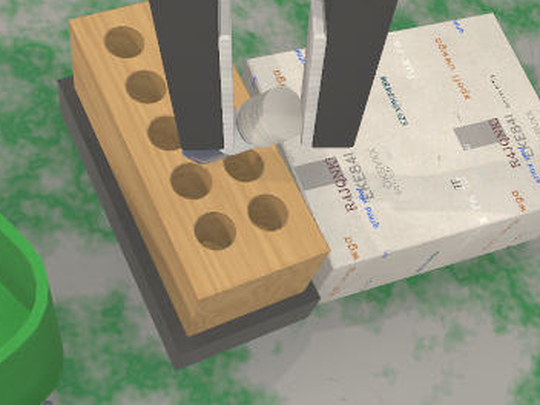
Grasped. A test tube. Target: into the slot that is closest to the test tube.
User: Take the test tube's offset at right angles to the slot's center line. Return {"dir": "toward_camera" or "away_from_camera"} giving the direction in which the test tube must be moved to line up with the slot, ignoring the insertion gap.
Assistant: {"dir": "toward_camera"}

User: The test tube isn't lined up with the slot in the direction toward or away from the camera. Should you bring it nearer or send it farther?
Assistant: Nearer

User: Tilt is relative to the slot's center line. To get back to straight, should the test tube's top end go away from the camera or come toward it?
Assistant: Away

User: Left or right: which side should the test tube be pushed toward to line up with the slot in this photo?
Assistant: right

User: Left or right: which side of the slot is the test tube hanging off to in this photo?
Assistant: left

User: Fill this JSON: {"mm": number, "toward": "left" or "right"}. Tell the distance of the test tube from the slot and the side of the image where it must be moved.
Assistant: {"mm": 3, "toward": "right"}

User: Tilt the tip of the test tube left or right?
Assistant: Right

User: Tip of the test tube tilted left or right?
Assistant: Left

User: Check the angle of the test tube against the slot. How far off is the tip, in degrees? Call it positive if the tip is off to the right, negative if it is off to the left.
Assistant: -25.9°
